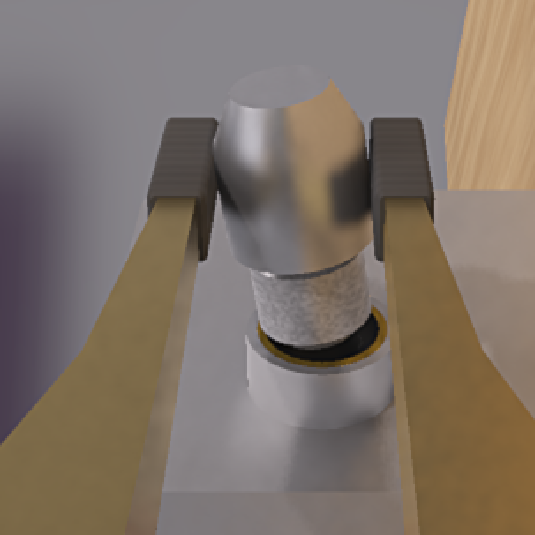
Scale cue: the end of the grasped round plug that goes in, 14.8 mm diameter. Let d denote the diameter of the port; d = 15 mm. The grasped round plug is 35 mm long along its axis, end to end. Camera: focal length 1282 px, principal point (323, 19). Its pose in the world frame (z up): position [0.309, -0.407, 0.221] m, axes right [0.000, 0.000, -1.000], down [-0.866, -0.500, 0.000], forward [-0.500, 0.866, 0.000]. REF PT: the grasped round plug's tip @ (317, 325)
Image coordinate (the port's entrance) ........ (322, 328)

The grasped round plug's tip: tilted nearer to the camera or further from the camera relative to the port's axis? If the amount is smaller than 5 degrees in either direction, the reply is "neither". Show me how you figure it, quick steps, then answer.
If it were straight, the grasped round plug would be seen about 56° from end-on
It's seen about 56° from end-on
Its back end leans 56 - 56 = 0°
Final answer: neither
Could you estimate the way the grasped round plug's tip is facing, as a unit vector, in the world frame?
[-0.98, -0.16, -0.13]
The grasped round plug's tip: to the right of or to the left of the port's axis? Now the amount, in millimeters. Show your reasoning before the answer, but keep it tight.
Tip at (317, 325), port at (322, 328)
Gap along the axis ≈ 0.8 mm
Pushed straight in, it lands at (317, 330)
Its miss has a component of 4.8 px to the left
Scale that way ≈ 7.6 px/mm
Offset = 4.8 / 7.6 = 0.6 mm
Final answer: Left, 0.6 mm
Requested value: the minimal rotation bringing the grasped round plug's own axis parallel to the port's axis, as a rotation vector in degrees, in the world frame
[-1, 7, 0]
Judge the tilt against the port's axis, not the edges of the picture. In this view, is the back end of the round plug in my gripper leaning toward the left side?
Yes
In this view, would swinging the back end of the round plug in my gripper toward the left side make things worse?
Yes
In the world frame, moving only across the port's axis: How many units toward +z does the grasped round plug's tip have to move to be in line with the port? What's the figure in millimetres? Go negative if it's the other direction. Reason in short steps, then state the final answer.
Move to the right ≈ 0.6 mm, along [0.00, 0.00, -1.00]
Move further from the camera ≈ 0.6 mm, along [-0.16, 0.99, 0.00]
z: 0.6 × -1.0 + 0.6 × 0.0 = -0.6 mm
Final answer: -0.6
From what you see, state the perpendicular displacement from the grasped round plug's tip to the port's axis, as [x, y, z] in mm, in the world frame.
[-0.1, 0.6, -0.6]
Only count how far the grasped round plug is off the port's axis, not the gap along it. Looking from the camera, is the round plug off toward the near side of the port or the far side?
Near side
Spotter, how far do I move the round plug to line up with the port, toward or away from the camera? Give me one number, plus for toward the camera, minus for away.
-0.6 mm
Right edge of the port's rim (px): (379, 327)
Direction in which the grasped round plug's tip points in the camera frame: [0.13, 0.93, 0.35]
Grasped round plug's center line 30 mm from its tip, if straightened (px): (317, 118)
